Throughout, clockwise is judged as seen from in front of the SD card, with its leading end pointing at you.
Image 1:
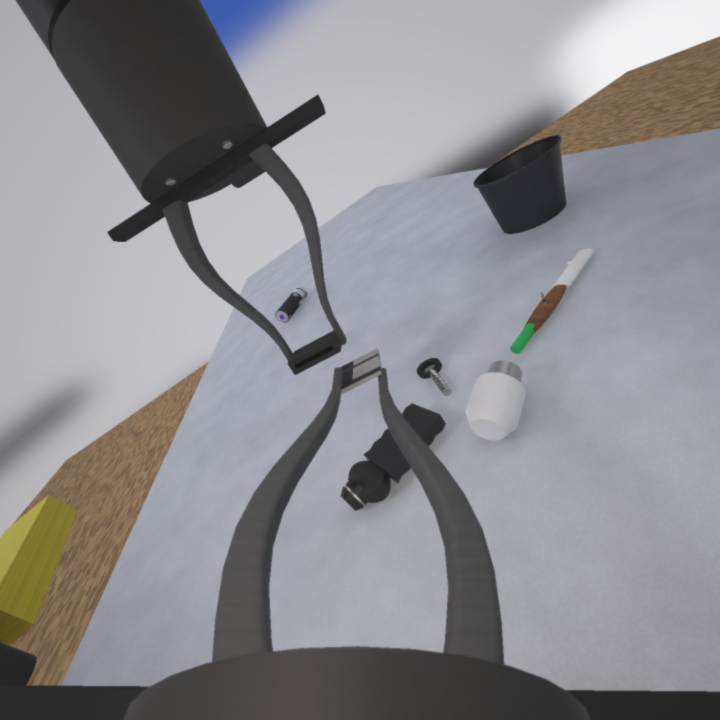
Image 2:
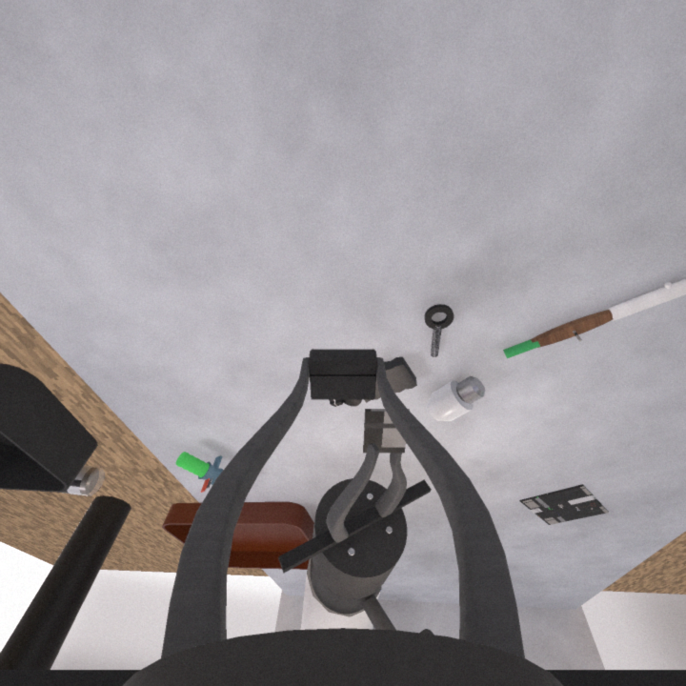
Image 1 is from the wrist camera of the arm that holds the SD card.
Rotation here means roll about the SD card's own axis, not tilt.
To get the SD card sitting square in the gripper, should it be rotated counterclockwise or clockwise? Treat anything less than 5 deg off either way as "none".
counterclockwise
